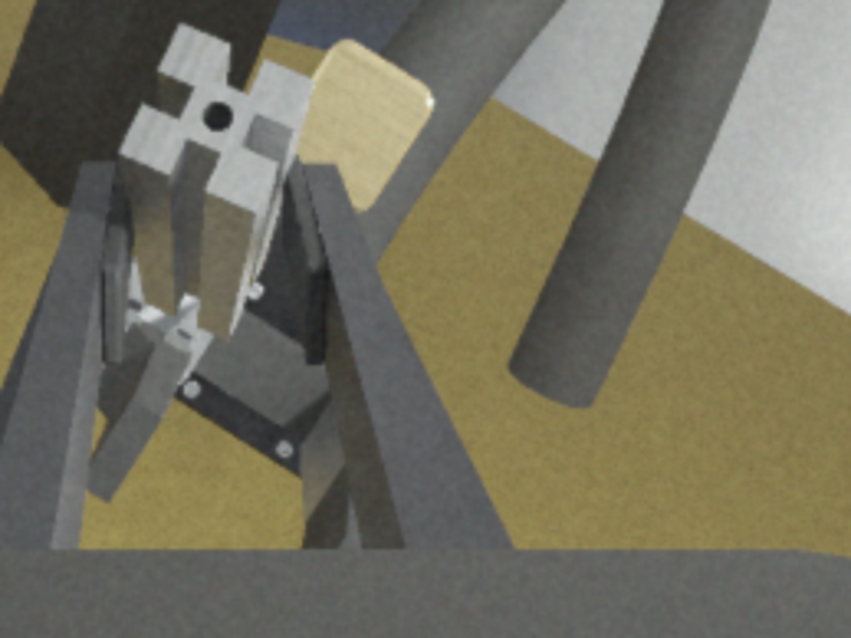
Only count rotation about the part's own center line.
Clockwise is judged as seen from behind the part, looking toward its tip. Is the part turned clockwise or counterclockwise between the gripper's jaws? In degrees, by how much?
24° clockwise
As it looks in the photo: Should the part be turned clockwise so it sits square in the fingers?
no
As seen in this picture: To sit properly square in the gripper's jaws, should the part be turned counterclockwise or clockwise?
counterclockwise
